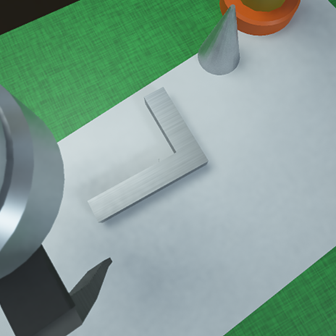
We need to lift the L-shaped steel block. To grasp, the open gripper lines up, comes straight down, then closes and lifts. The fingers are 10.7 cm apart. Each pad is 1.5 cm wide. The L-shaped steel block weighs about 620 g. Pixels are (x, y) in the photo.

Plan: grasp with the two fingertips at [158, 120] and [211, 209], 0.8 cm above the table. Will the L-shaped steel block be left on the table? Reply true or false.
true
